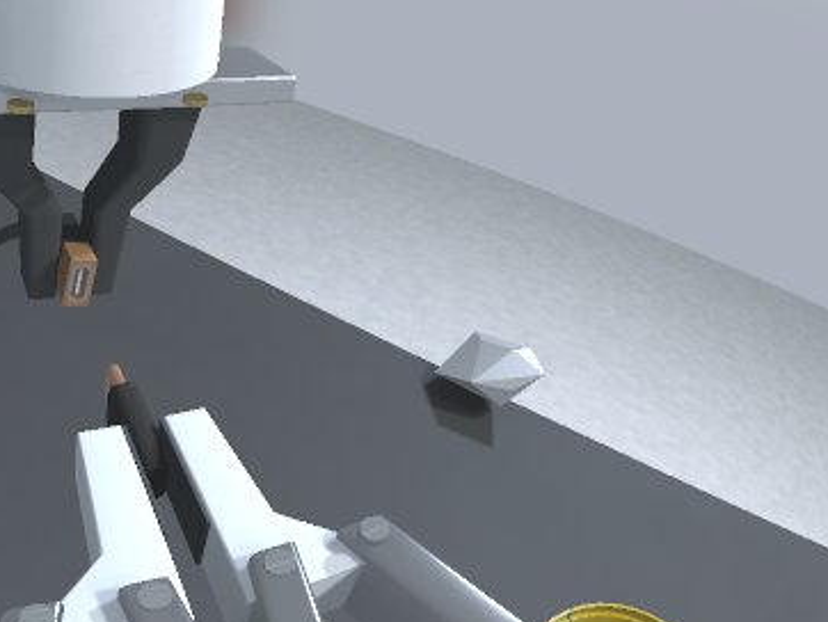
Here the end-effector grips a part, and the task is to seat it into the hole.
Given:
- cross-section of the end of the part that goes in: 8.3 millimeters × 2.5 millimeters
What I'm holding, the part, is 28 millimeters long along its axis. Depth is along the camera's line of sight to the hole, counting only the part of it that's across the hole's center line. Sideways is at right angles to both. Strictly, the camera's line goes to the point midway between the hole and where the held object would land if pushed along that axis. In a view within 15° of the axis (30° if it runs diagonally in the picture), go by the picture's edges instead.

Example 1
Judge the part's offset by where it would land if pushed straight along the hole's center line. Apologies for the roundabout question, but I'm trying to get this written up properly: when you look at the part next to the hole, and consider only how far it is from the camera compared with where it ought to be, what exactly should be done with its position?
Move it closer to the camera
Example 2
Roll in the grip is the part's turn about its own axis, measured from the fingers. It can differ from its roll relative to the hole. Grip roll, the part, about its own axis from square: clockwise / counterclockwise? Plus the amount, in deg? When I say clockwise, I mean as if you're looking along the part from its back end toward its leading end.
0 degrees
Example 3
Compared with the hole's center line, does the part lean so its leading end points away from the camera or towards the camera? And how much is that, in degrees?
away, 1 degree
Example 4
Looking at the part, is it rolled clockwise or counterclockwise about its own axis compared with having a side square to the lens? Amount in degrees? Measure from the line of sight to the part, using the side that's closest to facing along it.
clockwise, 19 degrees
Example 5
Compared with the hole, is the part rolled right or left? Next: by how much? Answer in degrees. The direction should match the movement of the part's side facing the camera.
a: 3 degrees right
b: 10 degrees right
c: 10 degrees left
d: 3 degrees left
c
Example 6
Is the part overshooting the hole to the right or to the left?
left
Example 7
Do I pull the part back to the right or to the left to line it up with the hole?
right
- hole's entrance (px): [79, 283]
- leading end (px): [111, 380]
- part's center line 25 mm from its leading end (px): [149, 471]
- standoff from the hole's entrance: 29 mm
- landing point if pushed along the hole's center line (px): [78, 296]
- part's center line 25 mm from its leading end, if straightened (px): [148, 473]
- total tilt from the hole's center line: 1 degree
